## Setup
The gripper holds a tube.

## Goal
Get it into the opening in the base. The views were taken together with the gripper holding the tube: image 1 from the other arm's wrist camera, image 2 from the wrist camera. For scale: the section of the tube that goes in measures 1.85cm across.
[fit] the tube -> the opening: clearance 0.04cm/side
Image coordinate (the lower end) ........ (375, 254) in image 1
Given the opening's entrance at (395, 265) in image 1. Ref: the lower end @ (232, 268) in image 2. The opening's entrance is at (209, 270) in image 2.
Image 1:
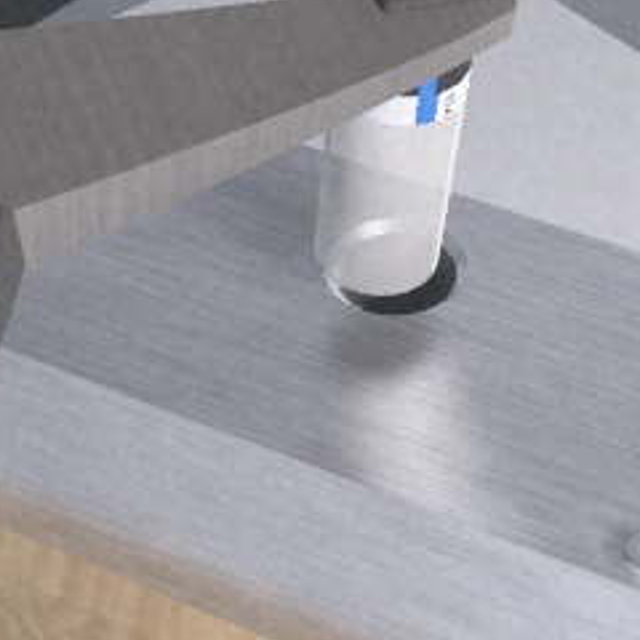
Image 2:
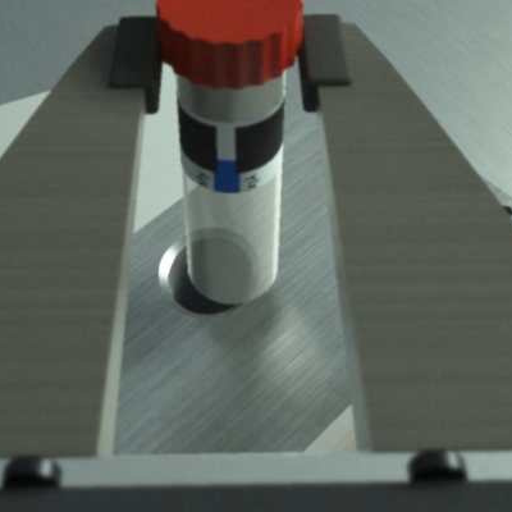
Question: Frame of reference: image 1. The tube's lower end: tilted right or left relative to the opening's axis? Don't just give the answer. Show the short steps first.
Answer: Lower end at (375, 254)
20 mm back along its center line: (389, 155)
If it were straight, that would be at (371, 149)
The difference has a component of 17.2 px right
At about 7.12 px/mm, that's 17.2 / 7.12 = 2.4 mm
Its back end leans asin(2.4 / 20) = 7° that way, so its lower end points left
So: left
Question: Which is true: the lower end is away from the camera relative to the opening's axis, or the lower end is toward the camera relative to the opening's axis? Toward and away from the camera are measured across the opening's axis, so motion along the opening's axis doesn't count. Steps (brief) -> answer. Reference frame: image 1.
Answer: Image 1: lower end at (375, 254), opening at (395, 265)
Image 2: lower end at (232, 268), opening at (209, 270)
Let g be the gap along the axis, d the offset away from image 1's camera, and s the offset to the right in image 1
s ≈ -2.9 mm
In image 1 it looks 1.7 mm out along the axis: 0.74 g + 0.67 d = 1.7
In image 2 it looks 4.8 mm across the axis (right is positive): -0.84 d + 0.54 s = 4.8
Solving: g = 9.2 mm, d = -7.6 mm
So: toward
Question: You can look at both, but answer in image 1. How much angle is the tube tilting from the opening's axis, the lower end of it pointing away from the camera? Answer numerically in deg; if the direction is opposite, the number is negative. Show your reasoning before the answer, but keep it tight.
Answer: Lower end at (375, 254)
20 mm back along its center line: (389, 155)
If it were straight, that would be at (371, 149)
The difference has a component of 5.1 px toward the camera
At about 4.45 px/mm, that's 5.1 / 4.45 = 1.1 mm
Its back end leans asin(1.1 / 20) = 3° that way, so its lower end points away from the camera
So: +3
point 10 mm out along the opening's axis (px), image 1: (394, 216)
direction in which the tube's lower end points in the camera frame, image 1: [-0.15, 0.69, 0.71]
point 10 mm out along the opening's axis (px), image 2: (203, 245)
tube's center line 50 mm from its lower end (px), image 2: (230, 87)
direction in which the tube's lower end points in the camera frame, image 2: [0.00, 0.78, 0.63]
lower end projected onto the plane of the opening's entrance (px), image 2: (237, 291)
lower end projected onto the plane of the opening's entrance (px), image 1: (377, 299)
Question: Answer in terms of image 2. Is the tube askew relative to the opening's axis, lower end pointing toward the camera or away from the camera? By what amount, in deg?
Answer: toward, 4°
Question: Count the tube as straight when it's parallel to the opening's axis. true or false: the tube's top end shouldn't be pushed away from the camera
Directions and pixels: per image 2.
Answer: true
